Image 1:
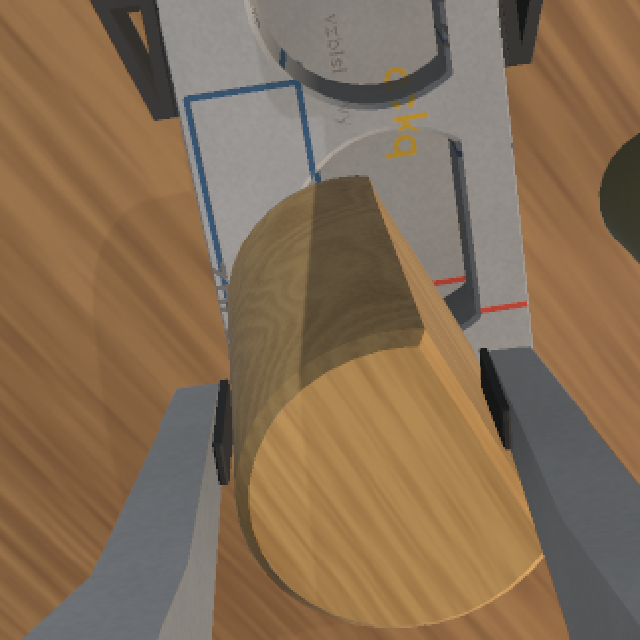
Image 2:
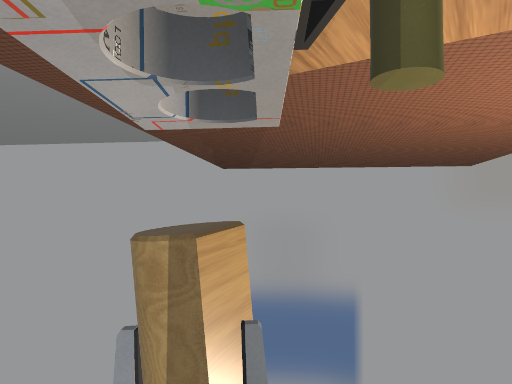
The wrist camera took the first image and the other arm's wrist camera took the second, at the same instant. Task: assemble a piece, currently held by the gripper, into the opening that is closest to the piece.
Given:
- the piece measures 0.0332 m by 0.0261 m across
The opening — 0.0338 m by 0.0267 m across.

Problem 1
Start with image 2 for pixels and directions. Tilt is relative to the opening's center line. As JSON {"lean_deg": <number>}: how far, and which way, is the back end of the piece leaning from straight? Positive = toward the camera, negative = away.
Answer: {"lean_deg": -3}
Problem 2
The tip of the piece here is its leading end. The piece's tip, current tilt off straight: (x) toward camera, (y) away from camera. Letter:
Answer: x
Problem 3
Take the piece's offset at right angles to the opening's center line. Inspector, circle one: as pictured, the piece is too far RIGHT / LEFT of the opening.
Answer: Left
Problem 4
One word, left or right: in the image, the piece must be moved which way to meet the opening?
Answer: right
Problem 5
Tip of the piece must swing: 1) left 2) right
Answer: 2
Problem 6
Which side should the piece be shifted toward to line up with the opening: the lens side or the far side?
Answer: the far side
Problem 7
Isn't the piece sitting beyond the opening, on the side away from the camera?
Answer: No
